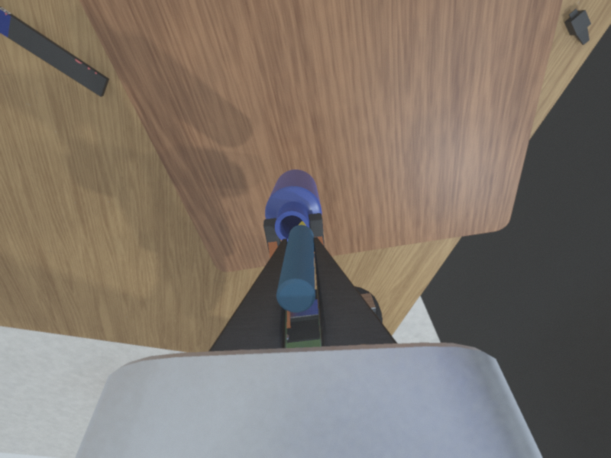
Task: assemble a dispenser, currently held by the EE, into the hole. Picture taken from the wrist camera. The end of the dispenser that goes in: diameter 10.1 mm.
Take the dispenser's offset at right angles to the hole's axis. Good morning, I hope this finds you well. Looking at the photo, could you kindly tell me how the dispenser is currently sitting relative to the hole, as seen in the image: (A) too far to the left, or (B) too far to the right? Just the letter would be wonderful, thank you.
B
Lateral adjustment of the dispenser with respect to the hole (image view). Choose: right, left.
Left
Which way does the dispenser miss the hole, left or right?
right
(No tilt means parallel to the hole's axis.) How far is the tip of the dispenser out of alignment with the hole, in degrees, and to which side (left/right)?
1.6 degrees, right
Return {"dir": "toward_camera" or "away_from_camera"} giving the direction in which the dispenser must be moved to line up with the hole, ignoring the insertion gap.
{"dir": "away_from_camera"}
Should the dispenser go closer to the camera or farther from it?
Farther
